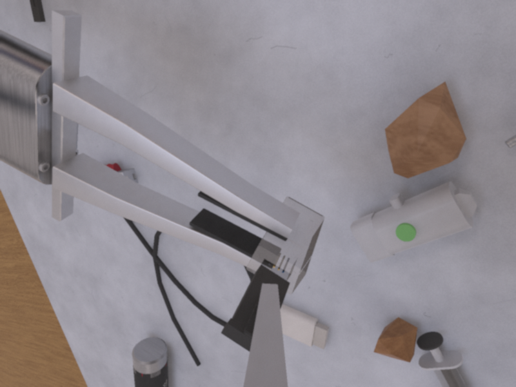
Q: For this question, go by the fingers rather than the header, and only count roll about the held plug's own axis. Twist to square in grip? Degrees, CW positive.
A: -26.2°

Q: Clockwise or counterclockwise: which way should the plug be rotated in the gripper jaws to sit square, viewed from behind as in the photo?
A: Counterclockwise

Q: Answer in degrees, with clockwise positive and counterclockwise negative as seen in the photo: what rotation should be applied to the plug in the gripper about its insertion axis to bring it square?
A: -26.2°

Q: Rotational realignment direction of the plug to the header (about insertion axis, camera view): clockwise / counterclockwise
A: counterclockwise

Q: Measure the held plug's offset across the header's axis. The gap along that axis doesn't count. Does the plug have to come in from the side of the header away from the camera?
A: No

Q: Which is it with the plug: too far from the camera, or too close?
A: Too close to the camera, 13.1 mm.

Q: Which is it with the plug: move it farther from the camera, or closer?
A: Move it farther from the camera, 13.1 mm.
